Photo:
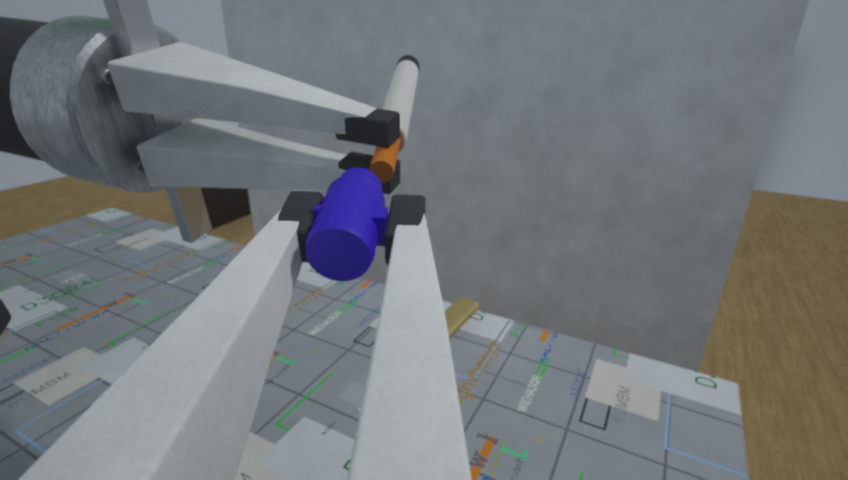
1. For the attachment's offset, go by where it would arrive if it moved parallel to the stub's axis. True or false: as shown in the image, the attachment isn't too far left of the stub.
False
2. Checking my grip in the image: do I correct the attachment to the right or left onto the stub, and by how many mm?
Right, 4.8 mm
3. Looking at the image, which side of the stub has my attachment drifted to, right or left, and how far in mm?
Left, 4.8 mm
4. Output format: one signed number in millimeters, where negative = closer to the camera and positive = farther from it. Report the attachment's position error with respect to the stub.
2.6
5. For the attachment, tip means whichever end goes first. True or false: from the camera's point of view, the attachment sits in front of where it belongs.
False
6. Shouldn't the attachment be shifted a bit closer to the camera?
Yes
